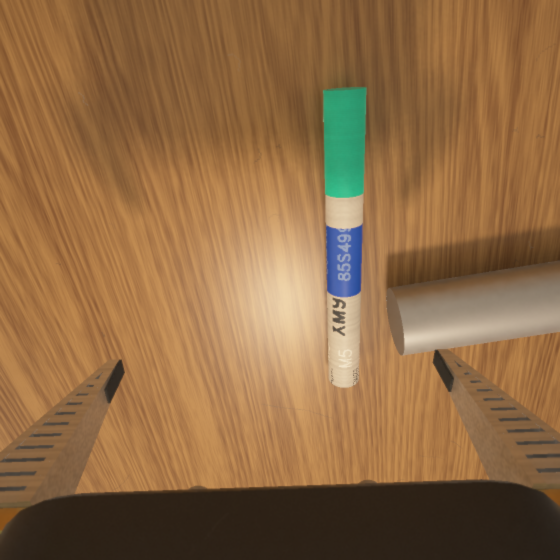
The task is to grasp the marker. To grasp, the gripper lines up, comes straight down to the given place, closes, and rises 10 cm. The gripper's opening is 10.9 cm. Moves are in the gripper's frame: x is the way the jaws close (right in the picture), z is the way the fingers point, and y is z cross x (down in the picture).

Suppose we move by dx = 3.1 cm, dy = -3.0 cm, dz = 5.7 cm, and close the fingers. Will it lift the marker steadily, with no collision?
Yes

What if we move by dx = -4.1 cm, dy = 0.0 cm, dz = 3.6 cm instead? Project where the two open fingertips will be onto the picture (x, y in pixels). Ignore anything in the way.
[53, 315] and [309, 307]

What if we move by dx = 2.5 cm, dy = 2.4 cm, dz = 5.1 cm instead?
[216, 337] and [440, 330]

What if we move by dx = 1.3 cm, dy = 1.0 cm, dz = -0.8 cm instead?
[160, 401] and [475, 391]
